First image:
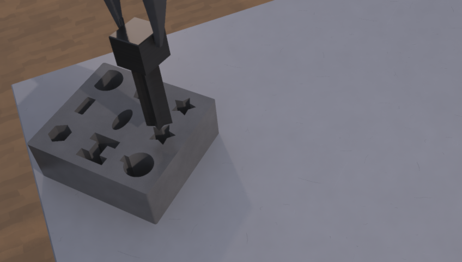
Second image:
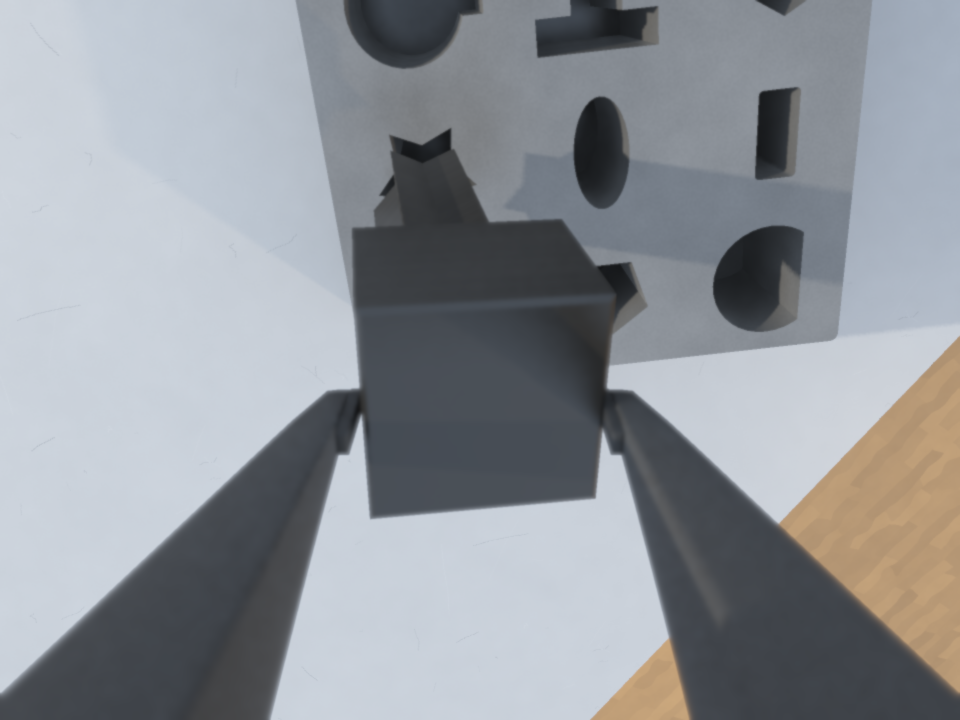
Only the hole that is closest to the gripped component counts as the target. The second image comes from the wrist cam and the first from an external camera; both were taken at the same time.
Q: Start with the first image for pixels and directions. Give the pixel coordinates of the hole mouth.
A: (162, 134)
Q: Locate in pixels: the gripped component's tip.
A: (159, 121)
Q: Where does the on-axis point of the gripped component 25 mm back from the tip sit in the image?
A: (155, 105)
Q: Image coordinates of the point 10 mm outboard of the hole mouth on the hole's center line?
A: (160, 128)
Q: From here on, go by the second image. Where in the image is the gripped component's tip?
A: (423, 192)
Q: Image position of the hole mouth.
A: (425, 174)
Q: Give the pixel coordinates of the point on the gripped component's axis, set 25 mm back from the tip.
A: (430, 218)
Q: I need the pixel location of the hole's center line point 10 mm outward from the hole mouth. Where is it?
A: (425, 180)
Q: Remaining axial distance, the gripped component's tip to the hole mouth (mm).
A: 22.1 mm
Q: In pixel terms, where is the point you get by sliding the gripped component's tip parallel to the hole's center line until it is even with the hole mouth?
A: (424, 177)
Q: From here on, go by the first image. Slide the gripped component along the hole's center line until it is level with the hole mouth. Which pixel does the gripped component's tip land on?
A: (162, 133)
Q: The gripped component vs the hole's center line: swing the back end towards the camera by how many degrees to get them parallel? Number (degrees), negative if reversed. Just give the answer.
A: 7
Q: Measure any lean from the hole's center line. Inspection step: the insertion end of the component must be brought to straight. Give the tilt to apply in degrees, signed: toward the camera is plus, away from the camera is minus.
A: -7°
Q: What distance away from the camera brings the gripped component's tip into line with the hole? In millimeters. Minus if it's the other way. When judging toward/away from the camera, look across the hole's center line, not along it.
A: -0.3
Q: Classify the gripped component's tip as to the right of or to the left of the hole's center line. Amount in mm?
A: 1.0 mm right
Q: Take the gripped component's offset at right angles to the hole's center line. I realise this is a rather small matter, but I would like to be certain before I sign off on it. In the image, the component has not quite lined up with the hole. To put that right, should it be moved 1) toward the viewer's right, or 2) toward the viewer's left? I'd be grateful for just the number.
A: 2
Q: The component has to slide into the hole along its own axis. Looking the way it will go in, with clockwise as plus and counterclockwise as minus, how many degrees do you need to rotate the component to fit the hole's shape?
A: -6°
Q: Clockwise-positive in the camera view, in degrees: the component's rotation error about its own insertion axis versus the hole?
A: 6°
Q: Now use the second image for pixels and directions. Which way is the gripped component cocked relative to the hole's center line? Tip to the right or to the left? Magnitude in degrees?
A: 6 deg left
